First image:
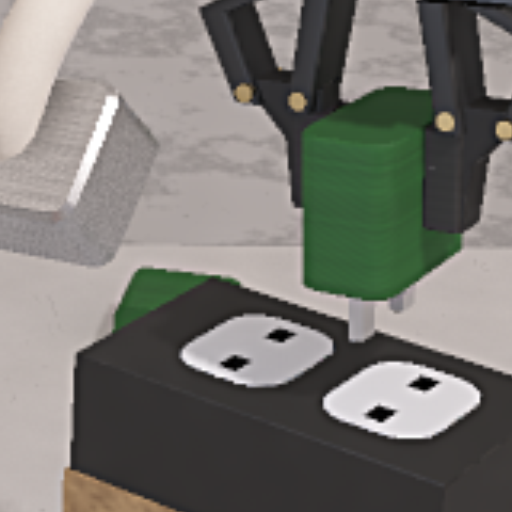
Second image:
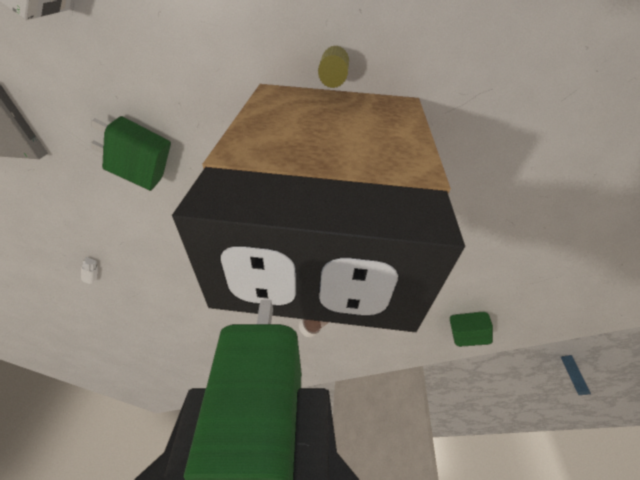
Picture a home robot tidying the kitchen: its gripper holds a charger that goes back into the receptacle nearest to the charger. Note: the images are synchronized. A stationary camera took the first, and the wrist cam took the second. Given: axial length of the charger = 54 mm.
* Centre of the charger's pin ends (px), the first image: x=382, y=322
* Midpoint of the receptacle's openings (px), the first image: x=402, y=398
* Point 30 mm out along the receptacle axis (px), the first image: x=415, y=290
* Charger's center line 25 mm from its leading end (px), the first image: x=383, y=228
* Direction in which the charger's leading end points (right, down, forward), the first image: [0.05, 0.89, 0.44]
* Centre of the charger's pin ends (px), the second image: x=270, y=318
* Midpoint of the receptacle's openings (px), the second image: x=259, y=279
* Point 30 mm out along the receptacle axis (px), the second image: x=240, y=342
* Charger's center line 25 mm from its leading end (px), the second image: x=262, y=382
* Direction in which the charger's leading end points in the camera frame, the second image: [0.00, -0.71, 0.70]
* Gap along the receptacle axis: 0.018 m
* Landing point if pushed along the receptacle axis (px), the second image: x=279, y=282
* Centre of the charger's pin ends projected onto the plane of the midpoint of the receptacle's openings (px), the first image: x=374, y=386
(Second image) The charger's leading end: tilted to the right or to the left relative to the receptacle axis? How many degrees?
6° left
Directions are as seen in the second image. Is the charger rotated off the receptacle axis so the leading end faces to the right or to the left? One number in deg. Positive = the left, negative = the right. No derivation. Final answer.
6
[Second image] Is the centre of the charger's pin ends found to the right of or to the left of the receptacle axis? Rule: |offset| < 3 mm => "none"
Right
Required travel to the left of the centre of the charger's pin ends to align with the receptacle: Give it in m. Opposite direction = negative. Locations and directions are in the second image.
0.009
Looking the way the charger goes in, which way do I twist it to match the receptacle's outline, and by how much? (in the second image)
Clockwise, 3°
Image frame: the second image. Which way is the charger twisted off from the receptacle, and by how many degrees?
Counterclockwise, 3°
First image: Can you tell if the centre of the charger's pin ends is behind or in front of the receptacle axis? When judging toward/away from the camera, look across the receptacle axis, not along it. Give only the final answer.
Behind
